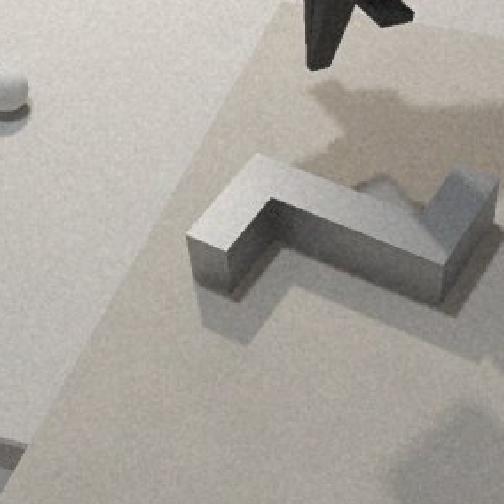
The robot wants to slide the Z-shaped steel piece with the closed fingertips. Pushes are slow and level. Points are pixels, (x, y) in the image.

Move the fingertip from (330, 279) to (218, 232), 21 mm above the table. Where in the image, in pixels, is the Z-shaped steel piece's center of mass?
(345, 227)

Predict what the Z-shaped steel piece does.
It slides, and turns clockwise by about 10° (seen from above).
